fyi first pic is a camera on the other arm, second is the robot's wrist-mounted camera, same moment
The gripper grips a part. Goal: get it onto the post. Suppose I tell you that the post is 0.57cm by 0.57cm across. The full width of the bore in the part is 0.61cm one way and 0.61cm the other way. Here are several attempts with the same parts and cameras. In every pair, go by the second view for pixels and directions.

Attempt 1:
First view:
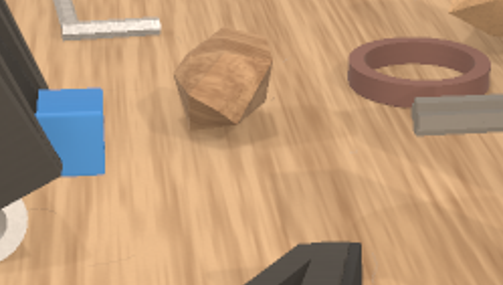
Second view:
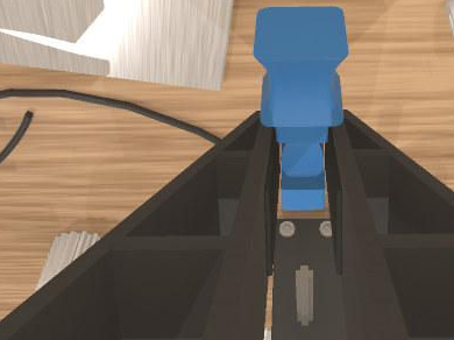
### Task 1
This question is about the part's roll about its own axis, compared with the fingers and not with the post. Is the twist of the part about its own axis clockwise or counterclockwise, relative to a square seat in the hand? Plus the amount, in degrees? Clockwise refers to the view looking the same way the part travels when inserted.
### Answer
0.0°
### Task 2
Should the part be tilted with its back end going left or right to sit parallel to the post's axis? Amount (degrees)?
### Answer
0.0°
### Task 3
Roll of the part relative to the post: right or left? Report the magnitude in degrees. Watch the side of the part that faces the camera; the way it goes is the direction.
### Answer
0.0°
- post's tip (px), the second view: (304, 274)
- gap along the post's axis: 49 mm

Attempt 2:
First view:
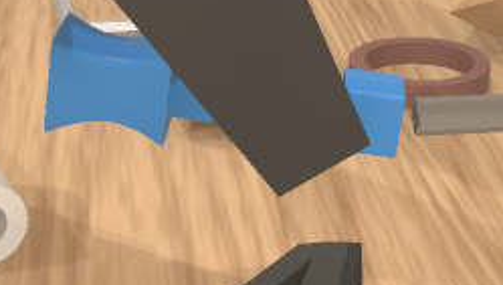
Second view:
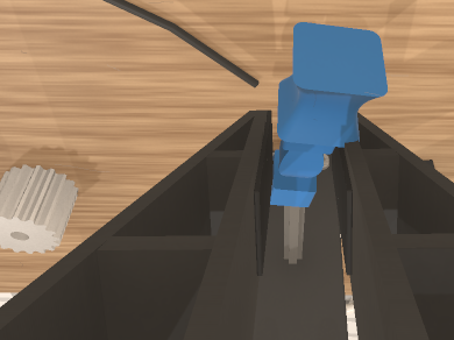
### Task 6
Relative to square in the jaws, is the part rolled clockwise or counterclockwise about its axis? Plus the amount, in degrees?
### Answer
clockwise, 0.6°
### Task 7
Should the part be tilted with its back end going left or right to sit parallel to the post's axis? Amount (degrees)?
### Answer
left, 9.2°
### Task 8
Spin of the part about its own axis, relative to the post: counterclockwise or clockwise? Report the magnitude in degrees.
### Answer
counterclockwise, 0.3°
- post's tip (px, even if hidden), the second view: (295, 190)
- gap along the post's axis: 3 mm

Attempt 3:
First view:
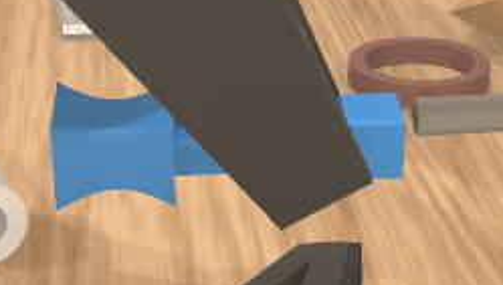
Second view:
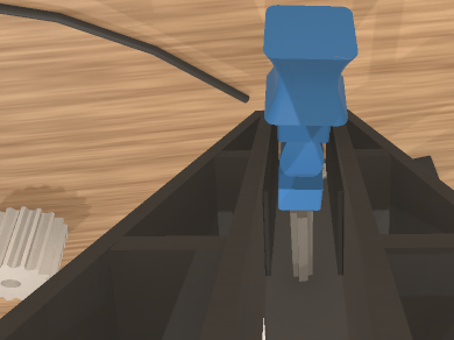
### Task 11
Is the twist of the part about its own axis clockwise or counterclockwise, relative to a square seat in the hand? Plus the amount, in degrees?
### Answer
0.0°
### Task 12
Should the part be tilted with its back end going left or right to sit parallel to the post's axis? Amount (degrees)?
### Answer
left, 2.9°
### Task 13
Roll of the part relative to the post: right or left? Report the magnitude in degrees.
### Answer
left, 5.9°
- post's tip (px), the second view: (301, 207)
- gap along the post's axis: 2 mm

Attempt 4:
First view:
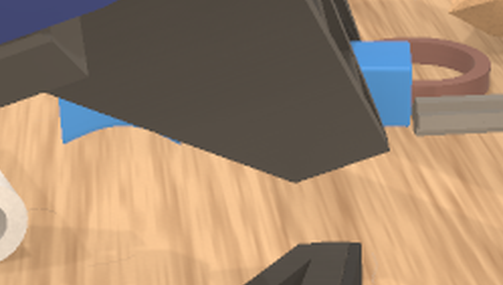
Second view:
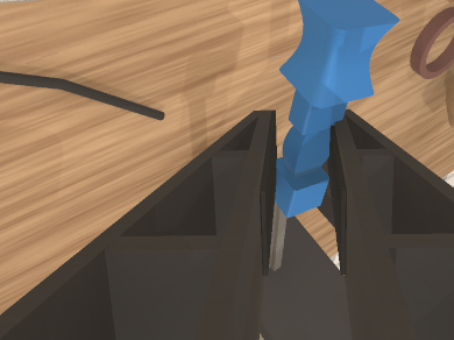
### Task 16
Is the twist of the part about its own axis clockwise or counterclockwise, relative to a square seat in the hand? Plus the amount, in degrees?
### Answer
counterclockwise, 33.0°
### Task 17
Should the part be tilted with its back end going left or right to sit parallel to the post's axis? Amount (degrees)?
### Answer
left, 6.5°
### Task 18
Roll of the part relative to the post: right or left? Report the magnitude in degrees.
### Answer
left, 5.2°
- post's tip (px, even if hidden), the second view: (279, 184)
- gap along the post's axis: 1 mm

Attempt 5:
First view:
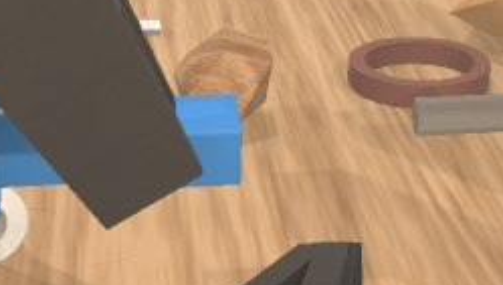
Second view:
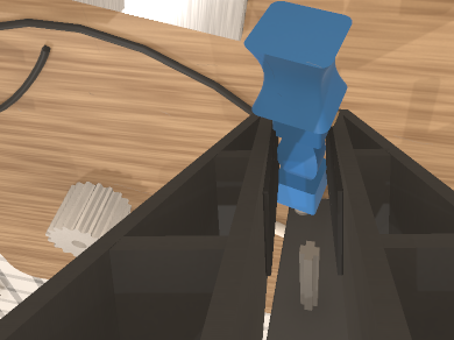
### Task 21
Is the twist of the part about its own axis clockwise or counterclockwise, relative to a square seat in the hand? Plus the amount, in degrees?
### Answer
clockwise, 21.9°
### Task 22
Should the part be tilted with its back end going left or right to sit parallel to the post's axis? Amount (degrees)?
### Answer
0.0°
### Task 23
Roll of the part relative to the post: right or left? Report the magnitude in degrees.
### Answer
left, 13.4°
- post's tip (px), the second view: (309, 250)
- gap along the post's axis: 28 mm
